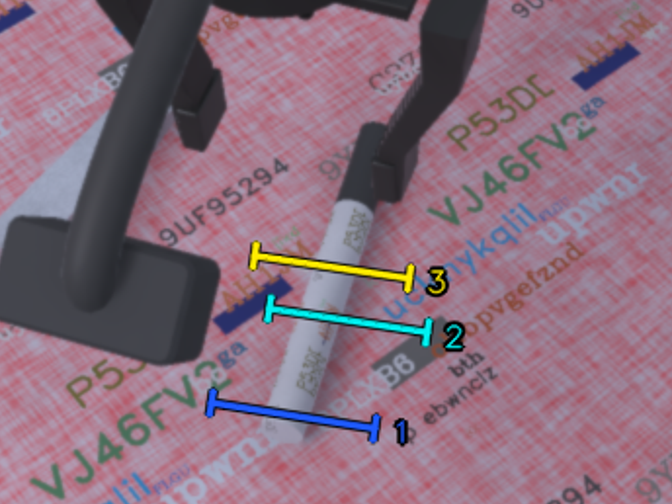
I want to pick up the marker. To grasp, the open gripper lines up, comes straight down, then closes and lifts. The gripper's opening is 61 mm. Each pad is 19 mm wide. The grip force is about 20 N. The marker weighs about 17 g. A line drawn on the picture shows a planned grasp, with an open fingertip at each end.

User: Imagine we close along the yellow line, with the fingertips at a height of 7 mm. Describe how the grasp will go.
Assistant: It's held firmly, and lifts cleanly.
